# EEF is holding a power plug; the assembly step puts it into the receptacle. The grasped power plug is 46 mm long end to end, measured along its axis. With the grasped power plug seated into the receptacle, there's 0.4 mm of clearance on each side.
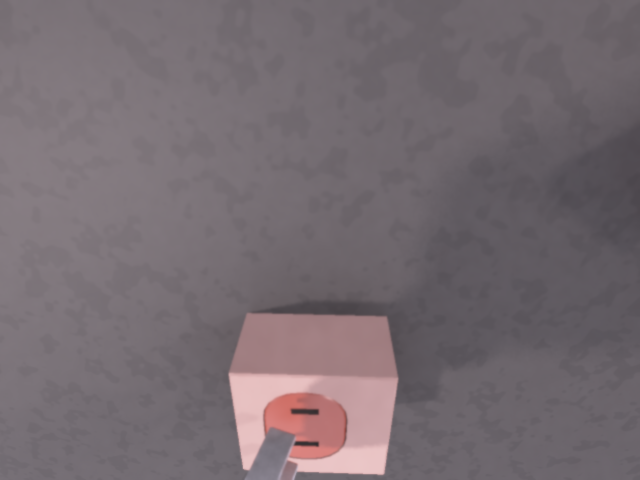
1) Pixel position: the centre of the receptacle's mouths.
(305, 428)
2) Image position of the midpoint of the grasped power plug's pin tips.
(285, 446)
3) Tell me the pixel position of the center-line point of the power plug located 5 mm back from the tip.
(276, 467)
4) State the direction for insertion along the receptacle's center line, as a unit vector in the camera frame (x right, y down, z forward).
[0.03, -0.48, 0.88]
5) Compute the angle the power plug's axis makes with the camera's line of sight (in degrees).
65 deg
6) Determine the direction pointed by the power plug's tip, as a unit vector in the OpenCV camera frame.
[0.33, -0.52, 0.78]
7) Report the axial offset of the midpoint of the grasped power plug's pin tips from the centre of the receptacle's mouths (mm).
6.8 mm
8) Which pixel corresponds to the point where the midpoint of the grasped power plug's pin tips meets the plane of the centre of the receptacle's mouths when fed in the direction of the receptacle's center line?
(288, 421)
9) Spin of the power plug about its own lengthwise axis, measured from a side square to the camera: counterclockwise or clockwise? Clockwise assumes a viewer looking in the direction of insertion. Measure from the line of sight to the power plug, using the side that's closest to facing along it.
counterclockwise
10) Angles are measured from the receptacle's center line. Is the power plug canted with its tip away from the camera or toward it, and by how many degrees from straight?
Tip toward the camera, 6°
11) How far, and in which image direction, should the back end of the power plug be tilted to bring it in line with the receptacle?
17° to the right
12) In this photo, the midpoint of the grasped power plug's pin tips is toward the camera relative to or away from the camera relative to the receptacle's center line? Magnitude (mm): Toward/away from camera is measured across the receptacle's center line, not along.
toward, 2.2 mm
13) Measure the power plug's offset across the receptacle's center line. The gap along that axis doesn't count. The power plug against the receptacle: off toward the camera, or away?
toward the camera
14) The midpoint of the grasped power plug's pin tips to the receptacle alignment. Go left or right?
right
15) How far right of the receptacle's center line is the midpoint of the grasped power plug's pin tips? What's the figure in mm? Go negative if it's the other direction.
-4.5
